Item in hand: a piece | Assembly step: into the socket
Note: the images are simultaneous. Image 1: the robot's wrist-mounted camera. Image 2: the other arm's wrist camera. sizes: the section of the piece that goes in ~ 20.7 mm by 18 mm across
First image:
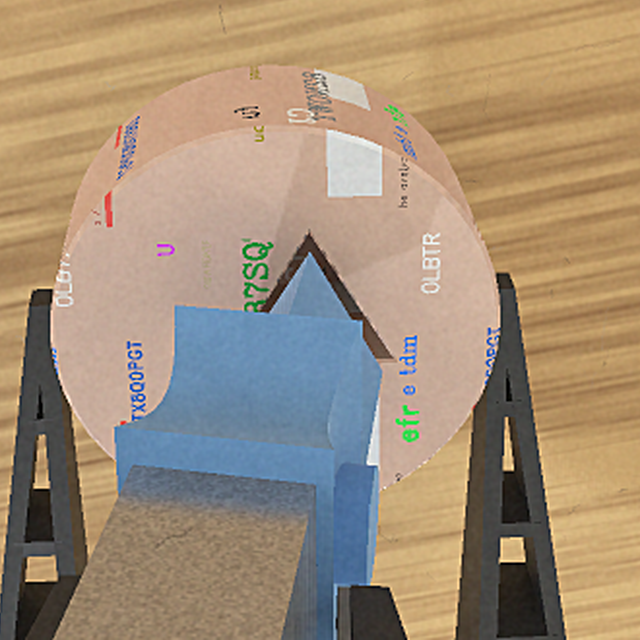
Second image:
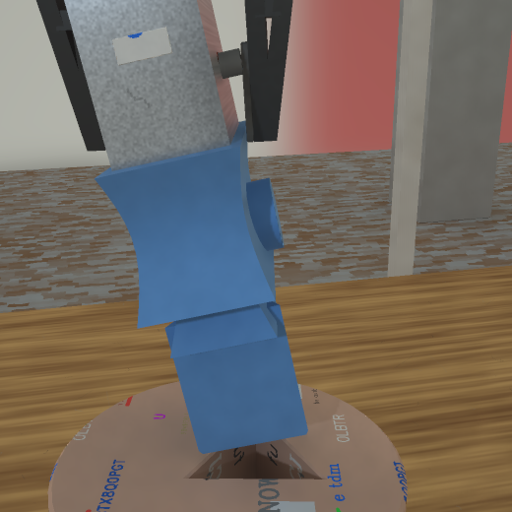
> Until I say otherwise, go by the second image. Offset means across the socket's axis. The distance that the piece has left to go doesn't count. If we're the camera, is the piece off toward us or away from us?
away from us
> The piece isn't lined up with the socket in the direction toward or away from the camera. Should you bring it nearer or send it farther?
Nearer
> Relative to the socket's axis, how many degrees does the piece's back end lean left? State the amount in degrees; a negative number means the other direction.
13
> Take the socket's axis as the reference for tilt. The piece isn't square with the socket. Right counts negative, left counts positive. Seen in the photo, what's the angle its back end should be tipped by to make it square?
-13°
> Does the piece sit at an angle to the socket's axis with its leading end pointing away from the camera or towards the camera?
towards
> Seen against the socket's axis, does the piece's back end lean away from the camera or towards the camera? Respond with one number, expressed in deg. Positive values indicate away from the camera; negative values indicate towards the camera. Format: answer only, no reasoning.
2
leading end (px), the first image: (310, 324)
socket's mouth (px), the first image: (310, 321)
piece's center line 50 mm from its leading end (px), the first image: (239, 568)
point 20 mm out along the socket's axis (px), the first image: (321, 403)
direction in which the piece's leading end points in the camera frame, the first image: [0.19, -0.32, 0.93]
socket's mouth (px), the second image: (255, 453)
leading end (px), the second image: (254, 427)
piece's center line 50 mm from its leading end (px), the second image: (192, 179)
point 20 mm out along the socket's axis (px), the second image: (255, 359)
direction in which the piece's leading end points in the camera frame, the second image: [0.22, 0.95, 0.24]
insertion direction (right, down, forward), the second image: [0.00, 0.96, 0.27]
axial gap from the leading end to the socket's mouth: 0.43 cm
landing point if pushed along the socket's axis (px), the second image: (254, 446)
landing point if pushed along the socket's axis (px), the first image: (308, 308)
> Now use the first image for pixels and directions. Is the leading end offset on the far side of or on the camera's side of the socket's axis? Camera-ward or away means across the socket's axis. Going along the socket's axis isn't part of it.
camera's side
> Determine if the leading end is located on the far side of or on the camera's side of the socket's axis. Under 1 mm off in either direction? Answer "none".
camera's side
